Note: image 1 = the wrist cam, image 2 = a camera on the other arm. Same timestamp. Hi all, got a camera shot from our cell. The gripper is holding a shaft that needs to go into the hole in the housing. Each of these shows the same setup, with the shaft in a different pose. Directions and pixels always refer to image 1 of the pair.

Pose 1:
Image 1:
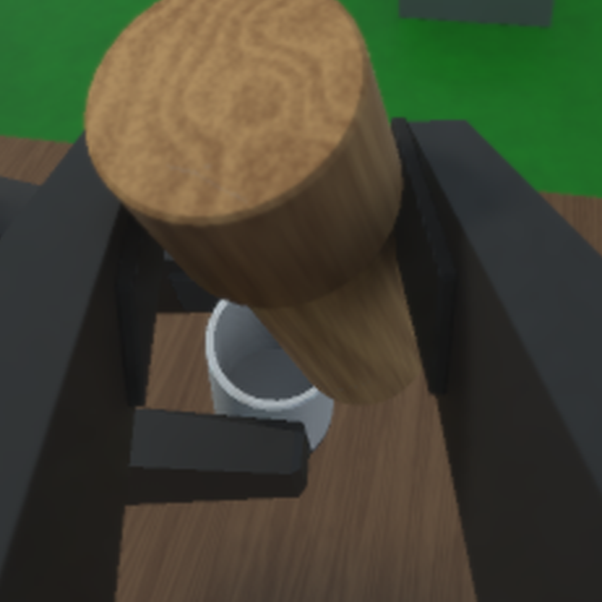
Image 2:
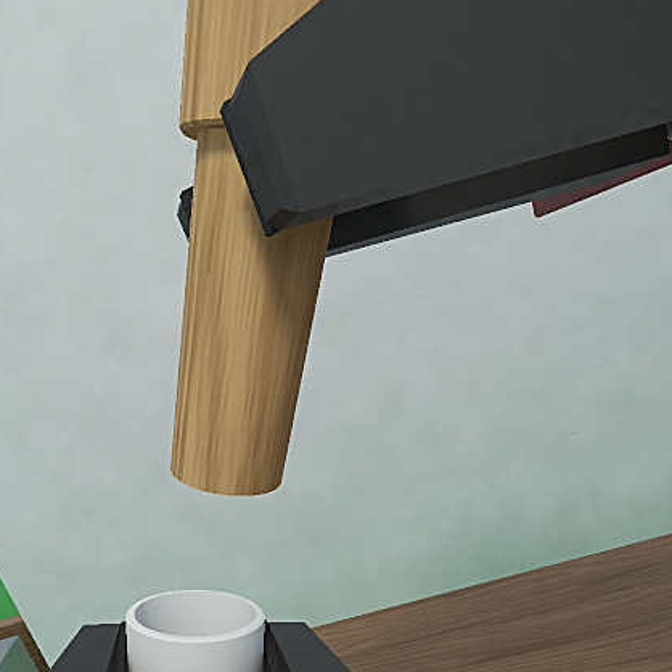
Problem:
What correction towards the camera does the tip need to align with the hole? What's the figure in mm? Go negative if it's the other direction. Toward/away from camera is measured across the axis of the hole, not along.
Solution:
-6
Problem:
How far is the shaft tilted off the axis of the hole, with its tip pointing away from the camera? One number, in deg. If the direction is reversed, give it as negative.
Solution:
6
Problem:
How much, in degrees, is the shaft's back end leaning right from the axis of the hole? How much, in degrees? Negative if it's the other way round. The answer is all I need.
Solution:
-14
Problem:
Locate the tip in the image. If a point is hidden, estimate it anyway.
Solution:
[361, 333]
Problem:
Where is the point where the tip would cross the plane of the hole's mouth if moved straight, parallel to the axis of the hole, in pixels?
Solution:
[350, 384]

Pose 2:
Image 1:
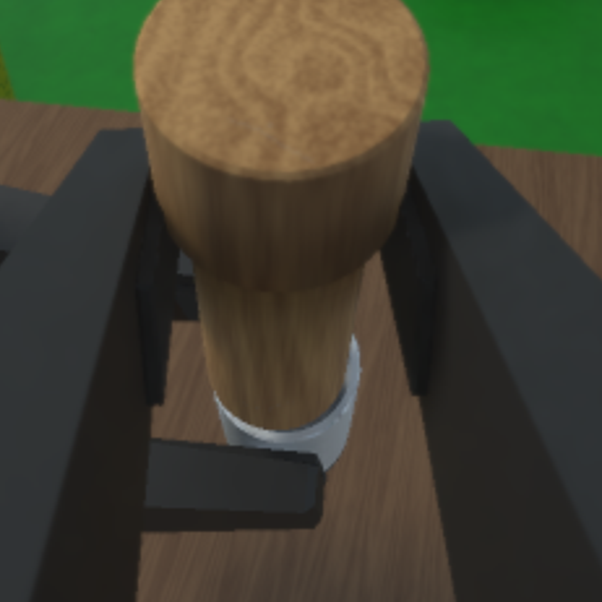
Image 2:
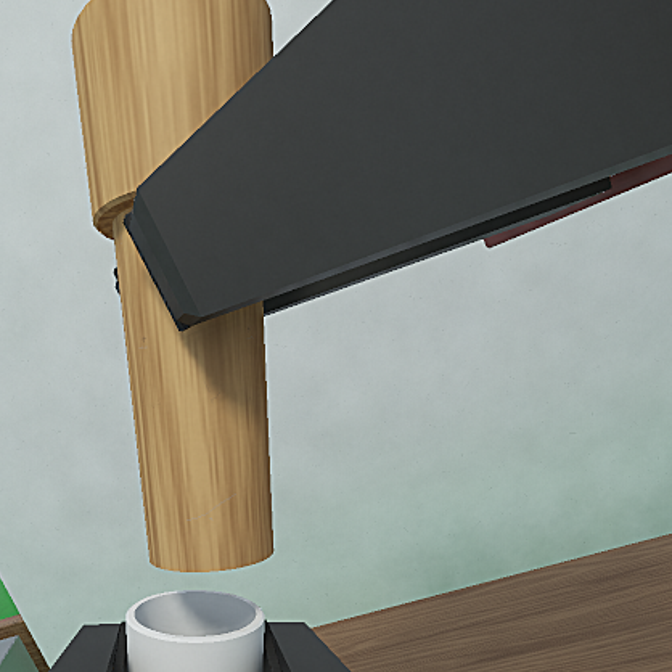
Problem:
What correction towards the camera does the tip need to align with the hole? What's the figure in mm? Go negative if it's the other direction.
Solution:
-2
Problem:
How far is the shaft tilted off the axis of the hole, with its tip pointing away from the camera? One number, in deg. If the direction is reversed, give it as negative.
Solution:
-4
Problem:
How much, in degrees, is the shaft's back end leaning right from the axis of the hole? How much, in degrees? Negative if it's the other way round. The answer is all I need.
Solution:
1
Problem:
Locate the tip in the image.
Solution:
[276, 357]
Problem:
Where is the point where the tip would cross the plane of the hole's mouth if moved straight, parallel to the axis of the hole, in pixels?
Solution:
[278, 378]
